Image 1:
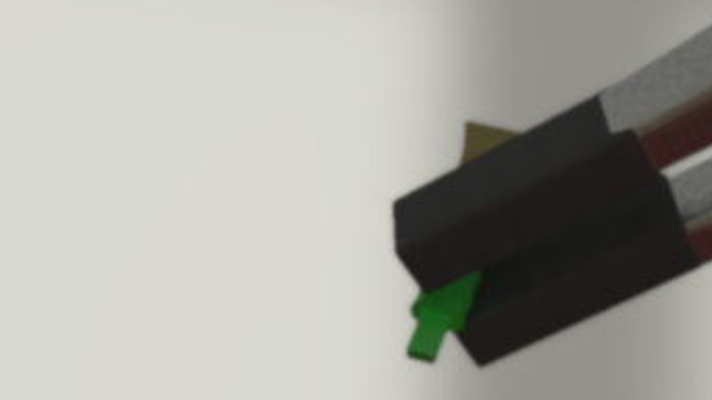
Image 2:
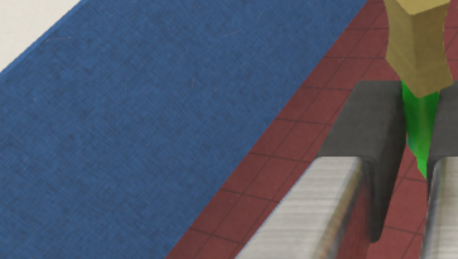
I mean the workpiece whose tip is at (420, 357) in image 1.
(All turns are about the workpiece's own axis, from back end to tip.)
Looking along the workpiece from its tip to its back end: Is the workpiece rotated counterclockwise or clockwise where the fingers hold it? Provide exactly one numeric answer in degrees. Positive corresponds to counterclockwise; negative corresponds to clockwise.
-32
